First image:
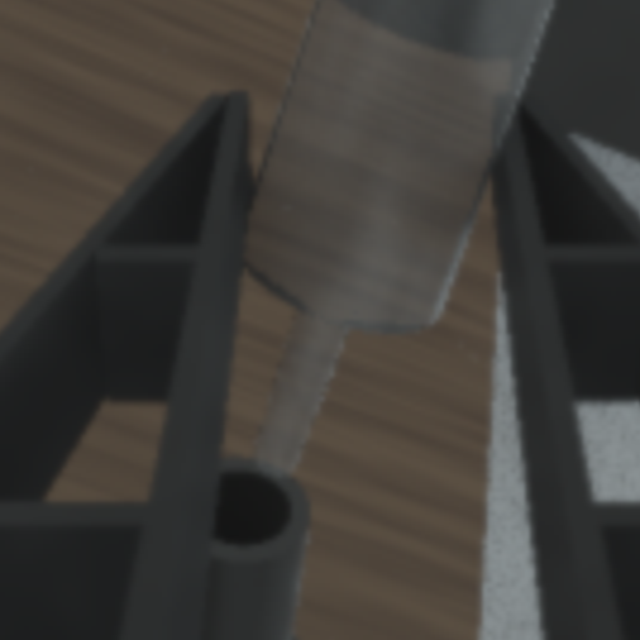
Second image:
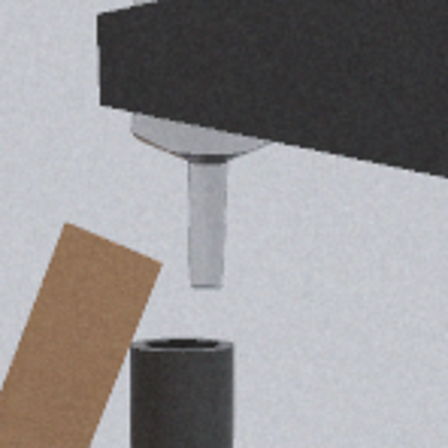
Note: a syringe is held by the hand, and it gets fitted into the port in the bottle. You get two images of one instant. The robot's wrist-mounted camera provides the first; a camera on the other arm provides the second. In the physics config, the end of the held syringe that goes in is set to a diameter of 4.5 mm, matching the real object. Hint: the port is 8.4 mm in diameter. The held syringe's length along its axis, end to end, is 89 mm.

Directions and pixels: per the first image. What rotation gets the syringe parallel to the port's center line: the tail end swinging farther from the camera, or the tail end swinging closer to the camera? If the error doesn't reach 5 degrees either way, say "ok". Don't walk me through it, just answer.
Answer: Closer
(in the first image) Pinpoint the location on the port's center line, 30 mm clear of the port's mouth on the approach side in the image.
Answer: (285, 181)
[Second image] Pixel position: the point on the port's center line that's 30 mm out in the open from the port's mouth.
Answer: (182, 55)
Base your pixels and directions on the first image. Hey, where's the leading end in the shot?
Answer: (273, 461)
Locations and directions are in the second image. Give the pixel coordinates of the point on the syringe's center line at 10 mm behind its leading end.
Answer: (207, 195)
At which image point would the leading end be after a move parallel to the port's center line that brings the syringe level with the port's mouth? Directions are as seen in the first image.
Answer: (264, 525)
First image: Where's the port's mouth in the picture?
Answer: (240, 506)
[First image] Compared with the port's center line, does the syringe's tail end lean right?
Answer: Yes
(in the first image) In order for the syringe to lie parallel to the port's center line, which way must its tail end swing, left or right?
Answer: Left
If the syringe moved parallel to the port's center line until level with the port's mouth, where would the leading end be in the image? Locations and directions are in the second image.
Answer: (206, 343)
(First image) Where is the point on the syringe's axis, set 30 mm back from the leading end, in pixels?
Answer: (392, 117)
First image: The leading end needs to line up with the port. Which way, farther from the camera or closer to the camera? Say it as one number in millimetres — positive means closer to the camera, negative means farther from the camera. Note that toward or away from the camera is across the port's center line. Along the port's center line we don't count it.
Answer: -1.7
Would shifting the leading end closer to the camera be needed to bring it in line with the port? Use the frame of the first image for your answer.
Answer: No
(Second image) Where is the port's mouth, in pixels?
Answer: (182, 344)
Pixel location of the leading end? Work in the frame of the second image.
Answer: (206, 287)
